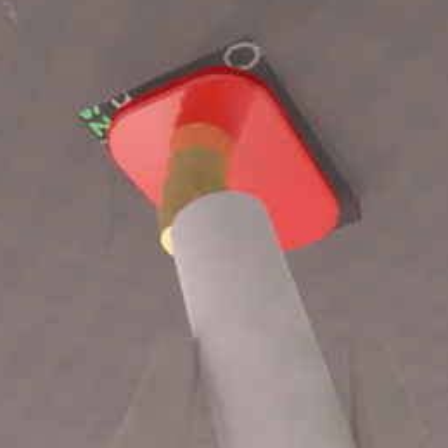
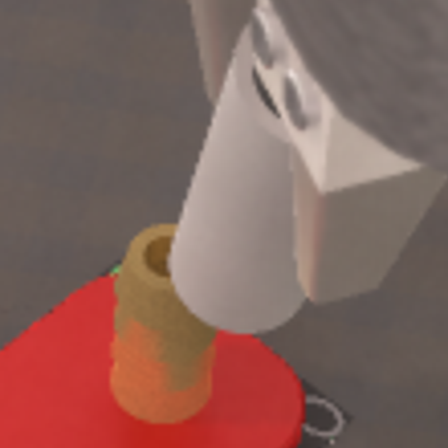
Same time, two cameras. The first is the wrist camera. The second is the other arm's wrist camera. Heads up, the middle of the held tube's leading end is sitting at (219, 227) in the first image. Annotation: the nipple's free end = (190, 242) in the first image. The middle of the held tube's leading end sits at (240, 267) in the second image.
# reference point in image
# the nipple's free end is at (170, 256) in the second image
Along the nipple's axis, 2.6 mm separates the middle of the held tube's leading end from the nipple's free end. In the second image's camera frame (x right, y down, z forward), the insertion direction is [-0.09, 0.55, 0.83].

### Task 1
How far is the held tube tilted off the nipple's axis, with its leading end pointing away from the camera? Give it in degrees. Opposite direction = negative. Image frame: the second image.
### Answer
14.8
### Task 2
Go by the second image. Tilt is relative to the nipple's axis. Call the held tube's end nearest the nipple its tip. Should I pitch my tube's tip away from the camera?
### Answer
No.
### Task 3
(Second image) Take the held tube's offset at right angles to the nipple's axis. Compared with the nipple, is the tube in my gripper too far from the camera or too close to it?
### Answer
It's too close to the camera.
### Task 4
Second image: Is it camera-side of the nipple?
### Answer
Yes.
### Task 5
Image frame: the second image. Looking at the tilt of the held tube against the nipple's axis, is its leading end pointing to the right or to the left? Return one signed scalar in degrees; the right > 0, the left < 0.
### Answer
-6.3
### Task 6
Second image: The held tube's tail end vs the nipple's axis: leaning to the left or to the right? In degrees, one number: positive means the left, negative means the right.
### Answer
-6.3
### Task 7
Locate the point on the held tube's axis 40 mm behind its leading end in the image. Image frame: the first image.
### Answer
(282, 430)
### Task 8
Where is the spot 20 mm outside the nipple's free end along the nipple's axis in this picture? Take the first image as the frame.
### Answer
(179, 331)
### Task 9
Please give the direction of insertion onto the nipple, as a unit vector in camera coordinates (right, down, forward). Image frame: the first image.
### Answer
[0.00, -0.75, 0.66]
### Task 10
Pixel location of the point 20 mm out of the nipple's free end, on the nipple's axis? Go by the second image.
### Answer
(178, 149)
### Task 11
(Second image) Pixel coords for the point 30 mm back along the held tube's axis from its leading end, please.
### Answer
(284, 160)
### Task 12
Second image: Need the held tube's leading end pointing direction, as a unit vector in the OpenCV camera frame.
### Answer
[-0.19, 0.31, 0.93]
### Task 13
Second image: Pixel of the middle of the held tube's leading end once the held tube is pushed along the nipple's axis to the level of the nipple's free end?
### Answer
(239, 280)
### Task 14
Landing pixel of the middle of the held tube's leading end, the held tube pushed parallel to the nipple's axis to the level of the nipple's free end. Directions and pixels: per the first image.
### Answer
(220, 216)
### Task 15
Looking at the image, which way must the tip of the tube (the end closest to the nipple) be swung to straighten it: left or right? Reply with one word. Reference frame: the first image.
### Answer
right
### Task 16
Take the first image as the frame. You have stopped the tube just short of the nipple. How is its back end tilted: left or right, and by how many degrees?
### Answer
Right, 16.0°
